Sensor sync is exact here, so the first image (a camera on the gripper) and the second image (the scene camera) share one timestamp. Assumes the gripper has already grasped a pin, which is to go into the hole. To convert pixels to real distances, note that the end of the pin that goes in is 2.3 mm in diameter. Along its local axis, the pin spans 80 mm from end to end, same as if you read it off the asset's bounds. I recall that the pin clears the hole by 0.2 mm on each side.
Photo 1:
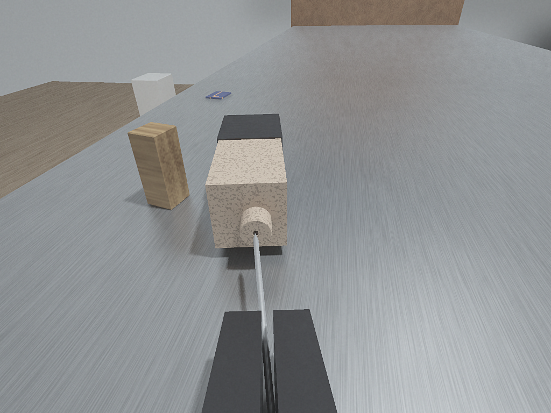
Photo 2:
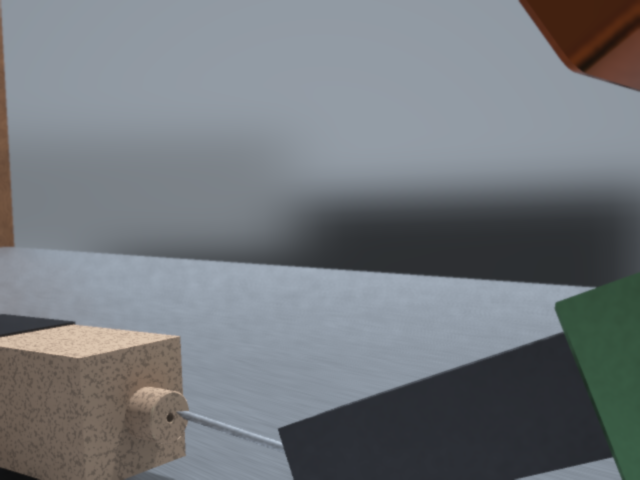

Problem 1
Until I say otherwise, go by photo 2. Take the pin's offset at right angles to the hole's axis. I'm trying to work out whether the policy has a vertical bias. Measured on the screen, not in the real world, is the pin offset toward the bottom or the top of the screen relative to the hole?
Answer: Top
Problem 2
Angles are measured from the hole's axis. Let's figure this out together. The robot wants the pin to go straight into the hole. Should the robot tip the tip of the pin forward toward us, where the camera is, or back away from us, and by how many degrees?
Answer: Back away from us, 6.9 degrees.
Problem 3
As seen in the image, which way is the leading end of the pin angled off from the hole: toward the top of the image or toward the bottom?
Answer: top
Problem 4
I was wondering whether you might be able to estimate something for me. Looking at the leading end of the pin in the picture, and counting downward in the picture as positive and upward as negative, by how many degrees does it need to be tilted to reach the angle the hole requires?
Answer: +5.9°
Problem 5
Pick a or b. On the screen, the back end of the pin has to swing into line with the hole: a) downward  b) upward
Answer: b
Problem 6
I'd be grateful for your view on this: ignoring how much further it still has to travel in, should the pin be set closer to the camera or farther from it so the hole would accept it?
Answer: farther
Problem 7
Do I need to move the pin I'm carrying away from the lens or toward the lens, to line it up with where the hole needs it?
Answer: I need to move it away from the lens.
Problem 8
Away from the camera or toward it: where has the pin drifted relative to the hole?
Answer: Toward it
